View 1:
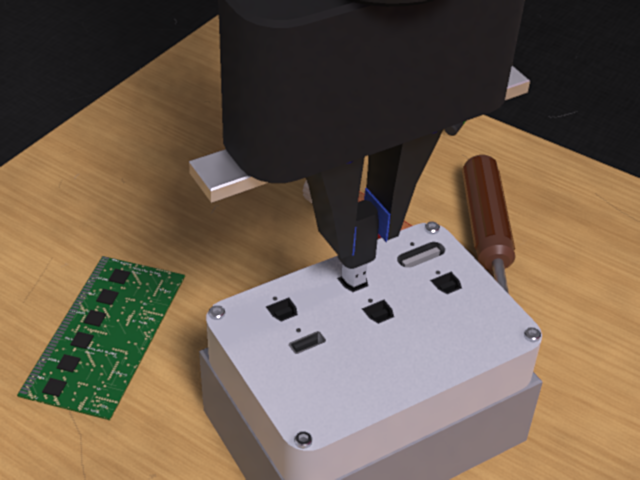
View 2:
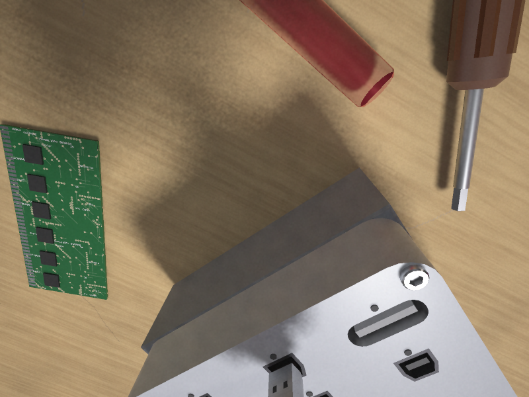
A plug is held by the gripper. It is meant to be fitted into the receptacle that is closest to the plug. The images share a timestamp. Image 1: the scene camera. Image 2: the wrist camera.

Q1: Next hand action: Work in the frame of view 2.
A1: It's lined up and straight, so guide it straight in.

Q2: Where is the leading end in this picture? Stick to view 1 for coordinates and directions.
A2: (355, 278)

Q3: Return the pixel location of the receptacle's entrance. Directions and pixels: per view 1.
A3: (354, 281)

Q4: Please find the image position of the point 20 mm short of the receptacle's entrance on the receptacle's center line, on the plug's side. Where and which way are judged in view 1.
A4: (357, 245)

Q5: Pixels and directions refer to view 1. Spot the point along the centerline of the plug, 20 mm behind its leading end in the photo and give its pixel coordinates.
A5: (357, 242)

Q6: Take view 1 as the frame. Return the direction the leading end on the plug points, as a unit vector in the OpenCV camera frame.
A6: [-0.03, 0.72, 0.69]

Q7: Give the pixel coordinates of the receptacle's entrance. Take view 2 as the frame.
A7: (286, 370)

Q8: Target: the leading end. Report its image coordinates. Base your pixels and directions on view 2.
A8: (287, 375)

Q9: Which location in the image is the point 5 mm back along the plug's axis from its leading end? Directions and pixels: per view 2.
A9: (287, 392)

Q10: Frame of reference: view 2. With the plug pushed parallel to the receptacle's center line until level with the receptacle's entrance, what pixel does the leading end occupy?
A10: (287, 370)

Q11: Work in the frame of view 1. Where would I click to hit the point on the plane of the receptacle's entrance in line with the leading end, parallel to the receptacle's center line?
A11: (354, 281)
